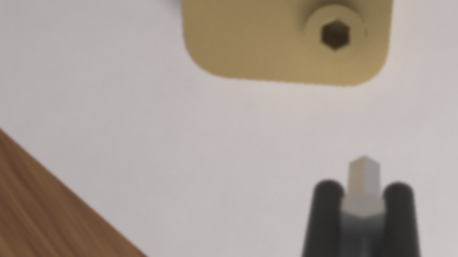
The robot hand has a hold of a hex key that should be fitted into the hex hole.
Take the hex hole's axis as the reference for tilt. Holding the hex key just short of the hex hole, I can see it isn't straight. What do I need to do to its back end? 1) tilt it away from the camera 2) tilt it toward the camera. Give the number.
1
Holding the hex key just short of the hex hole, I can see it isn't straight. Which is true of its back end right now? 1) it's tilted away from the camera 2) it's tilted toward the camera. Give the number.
2
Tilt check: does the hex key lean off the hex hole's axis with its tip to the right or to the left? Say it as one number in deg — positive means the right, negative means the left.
1
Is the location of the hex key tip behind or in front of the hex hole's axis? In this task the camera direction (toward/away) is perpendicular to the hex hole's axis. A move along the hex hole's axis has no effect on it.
Behind
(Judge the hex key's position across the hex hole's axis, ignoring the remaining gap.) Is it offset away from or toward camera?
Away
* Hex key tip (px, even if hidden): (364, 170)
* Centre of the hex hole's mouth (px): (335, 35)
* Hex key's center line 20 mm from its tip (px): (362, 218)
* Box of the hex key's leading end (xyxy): [351, 157, 378, 182]
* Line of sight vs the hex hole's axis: 19°
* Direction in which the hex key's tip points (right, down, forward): [0.01, -0.40, 0.92]
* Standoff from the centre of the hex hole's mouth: 32 mm
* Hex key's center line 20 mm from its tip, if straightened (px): (363, 222)
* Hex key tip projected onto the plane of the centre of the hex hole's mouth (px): (366, 109)
